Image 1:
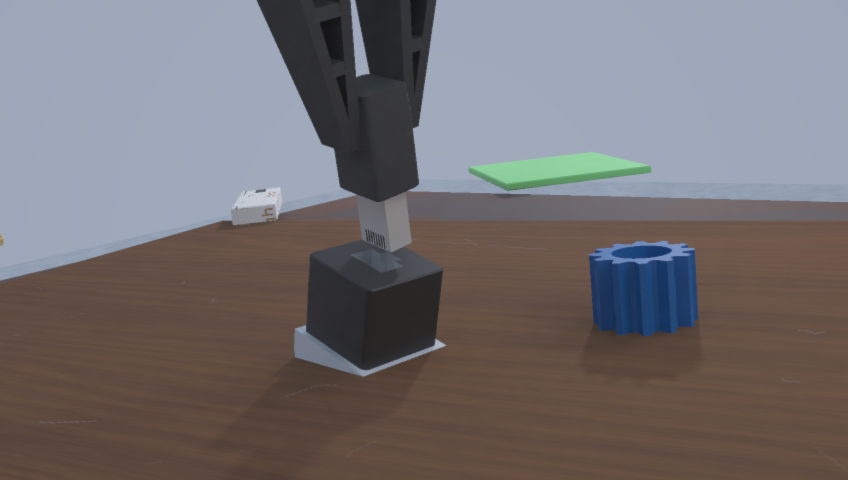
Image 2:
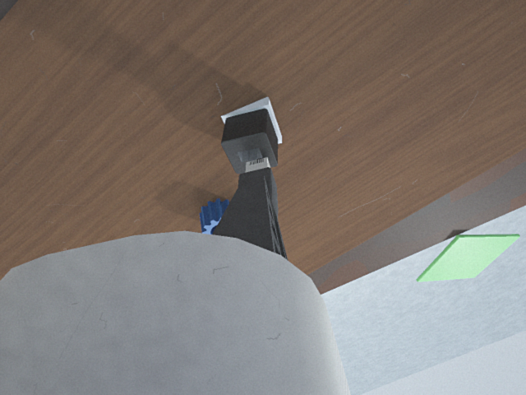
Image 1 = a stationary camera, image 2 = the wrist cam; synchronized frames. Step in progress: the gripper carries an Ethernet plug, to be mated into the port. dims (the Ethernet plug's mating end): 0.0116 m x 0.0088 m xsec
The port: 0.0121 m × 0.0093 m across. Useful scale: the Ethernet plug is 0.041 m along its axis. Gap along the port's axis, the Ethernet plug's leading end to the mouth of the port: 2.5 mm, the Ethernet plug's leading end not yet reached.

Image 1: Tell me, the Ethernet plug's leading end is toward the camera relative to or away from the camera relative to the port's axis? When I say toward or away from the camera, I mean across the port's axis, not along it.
away

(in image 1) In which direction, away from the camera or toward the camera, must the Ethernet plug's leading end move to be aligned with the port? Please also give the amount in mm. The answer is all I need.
toward, 5.9 mm

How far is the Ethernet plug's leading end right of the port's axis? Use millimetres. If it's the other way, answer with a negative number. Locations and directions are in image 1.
2.2

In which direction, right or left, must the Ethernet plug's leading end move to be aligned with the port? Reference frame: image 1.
left

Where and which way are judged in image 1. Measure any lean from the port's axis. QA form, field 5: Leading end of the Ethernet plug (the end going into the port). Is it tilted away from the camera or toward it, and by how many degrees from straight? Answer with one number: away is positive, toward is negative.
3°

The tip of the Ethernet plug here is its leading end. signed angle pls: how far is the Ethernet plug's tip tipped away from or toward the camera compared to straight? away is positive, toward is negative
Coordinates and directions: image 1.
+3°
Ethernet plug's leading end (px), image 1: [386, 242]
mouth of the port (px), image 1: [376, 260]
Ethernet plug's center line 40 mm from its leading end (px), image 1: [366, 87]
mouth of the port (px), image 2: [250, 155]
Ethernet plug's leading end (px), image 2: [258, 164]
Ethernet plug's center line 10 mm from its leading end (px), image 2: [258, 175]
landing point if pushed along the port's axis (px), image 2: [258, 161]
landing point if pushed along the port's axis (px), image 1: [386, 251]
